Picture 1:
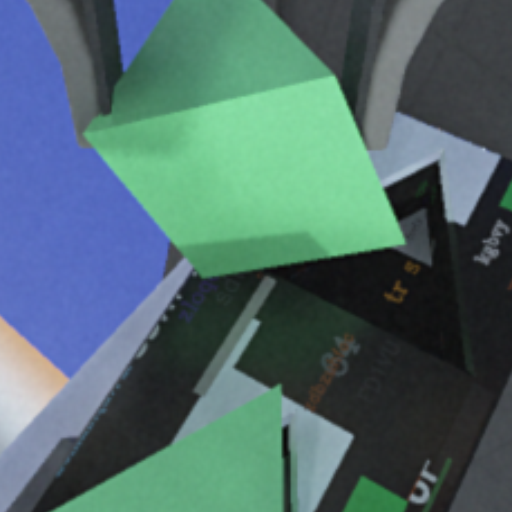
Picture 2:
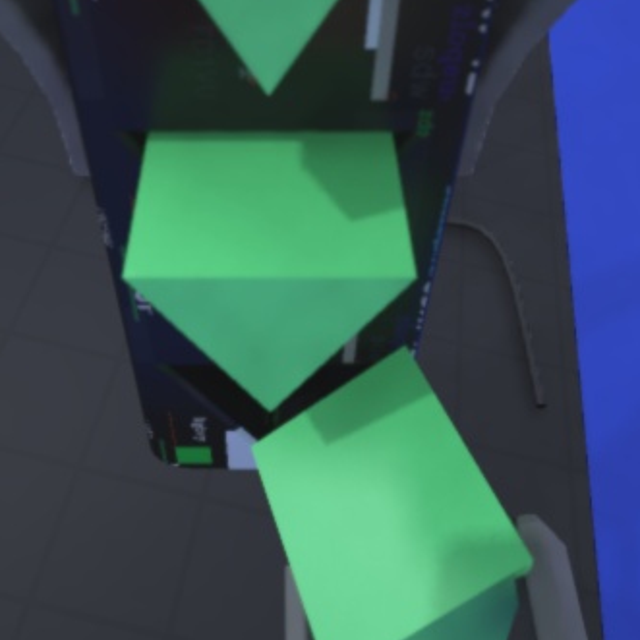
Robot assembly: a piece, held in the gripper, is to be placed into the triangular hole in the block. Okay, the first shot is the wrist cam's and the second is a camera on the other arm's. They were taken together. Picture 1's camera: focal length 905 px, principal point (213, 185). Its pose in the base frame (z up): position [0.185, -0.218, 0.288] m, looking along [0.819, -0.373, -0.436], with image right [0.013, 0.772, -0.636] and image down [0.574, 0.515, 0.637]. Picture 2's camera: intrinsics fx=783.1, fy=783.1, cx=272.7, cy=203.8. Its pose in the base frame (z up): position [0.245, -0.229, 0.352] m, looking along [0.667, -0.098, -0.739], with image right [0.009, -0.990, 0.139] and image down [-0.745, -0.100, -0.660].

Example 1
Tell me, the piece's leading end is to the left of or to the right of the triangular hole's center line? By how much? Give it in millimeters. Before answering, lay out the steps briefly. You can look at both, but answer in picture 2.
Leading end at (350, 419), triangular hole at (271, 400)
Gap along the axis ≈ 5.6 mm
Pushed straight in, it lands at (348, 394)
Its miss has a component of 78.1 px right
Scale that way ≈ 4.98 px/mm
Offset = 78.1 / 4.98 = 15.7 mm
Final answer: 15.7 mm right

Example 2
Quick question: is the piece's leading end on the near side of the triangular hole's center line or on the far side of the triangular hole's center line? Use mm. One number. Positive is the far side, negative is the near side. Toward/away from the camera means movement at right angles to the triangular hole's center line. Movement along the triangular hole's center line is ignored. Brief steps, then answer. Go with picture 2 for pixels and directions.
Picture 2: leading end at (350, 419), triangular hole at (271, 400)
Picture 1: leading end at (298, 209), triangular hole at (383, 254)
Let g be the gap along the axis, d the offset away from picture 2's camera, and s the offset to the right in picture 2
s ≈ 15.7 mm
In picture 2 it looks 3.5 mm out along the axis: 0.85 g + 0.52 d - 0.03 s = 3.5
In picture 1 it looks 4.2 mm out along the axis: 0.48 g + 0.86 d + 0.18 s = 4.2
Solving: g = 5.6 mm, d = -1.5 mm
Final answer: -1.5

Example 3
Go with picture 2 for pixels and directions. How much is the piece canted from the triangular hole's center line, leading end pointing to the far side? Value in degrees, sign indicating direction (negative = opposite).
+7

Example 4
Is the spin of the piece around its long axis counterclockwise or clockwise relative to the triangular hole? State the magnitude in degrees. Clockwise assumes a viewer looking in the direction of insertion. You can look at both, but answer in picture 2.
30° counterclockwise

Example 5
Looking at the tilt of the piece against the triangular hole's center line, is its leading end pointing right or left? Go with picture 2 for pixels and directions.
Left

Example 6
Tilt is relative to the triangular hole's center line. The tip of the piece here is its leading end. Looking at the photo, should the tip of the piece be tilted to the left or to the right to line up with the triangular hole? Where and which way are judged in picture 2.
To the right.

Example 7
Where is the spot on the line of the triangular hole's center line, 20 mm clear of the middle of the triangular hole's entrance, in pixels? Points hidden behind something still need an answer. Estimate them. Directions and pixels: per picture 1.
(397, 193)

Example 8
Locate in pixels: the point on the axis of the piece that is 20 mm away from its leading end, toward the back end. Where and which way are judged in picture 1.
(260, 144)

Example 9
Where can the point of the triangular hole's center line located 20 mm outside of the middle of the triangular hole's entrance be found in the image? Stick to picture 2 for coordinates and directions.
(270, 496)

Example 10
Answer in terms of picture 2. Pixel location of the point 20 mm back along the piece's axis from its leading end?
(392, 508)

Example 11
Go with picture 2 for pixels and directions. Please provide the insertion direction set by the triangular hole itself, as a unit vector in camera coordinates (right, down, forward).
[0.00, -0.70, 0.71]

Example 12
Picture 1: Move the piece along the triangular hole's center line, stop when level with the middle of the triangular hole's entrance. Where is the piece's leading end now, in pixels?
(297, 226)

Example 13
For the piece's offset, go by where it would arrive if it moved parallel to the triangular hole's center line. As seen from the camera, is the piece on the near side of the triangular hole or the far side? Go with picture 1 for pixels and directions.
far

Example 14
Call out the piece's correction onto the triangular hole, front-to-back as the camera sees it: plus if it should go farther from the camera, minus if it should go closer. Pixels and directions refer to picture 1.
-3.3 mm
